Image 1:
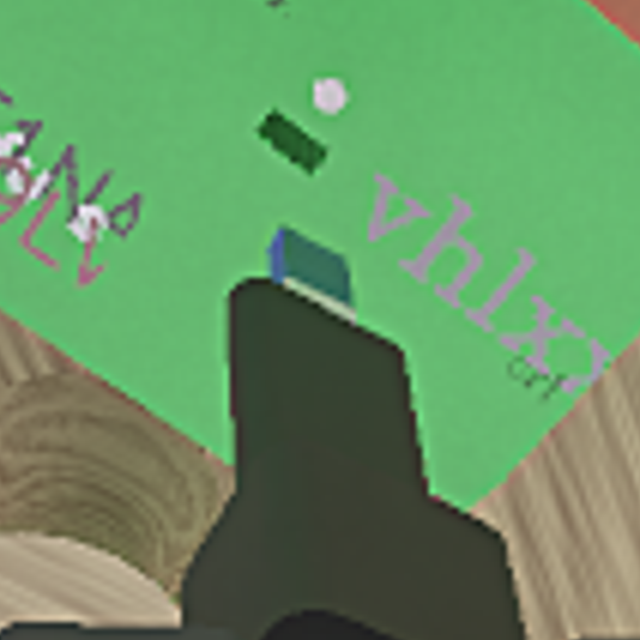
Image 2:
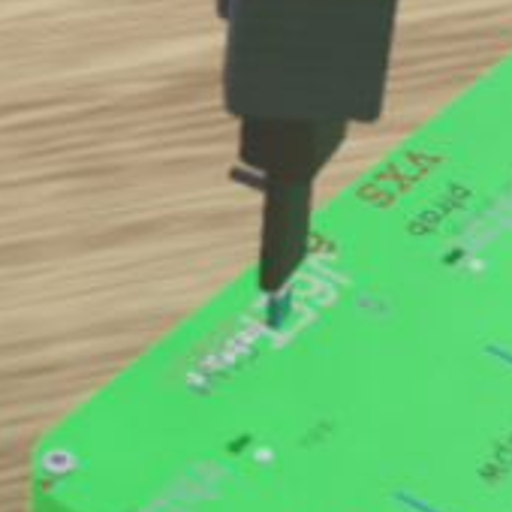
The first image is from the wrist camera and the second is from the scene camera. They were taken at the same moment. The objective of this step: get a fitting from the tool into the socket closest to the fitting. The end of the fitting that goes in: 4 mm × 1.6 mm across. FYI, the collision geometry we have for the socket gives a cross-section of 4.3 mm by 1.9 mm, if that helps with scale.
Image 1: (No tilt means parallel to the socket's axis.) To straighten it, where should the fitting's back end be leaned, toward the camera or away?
It should be leaned toward the camera.
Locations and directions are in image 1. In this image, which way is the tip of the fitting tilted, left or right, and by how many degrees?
Left, 6 degrees
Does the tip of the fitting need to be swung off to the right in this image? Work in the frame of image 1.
Yes.
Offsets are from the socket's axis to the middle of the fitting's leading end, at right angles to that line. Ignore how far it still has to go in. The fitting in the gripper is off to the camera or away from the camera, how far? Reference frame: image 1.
To the camera, 2.6 mm.
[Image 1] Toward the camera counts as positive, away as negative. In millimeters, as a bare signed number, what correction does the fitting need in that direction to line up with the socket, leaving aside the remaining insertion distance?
-2.6
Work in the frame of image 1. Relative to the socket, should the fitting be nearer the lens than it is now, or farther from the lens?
Farther
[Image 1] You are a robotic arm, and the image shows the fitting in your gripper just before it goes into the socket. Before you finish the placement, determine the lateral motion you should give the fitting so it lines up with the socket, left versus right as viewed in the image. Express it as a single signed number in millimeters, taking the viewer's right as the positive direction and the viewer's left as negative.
-1.5 mm
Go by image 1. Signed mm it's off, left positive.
-1.5 mm
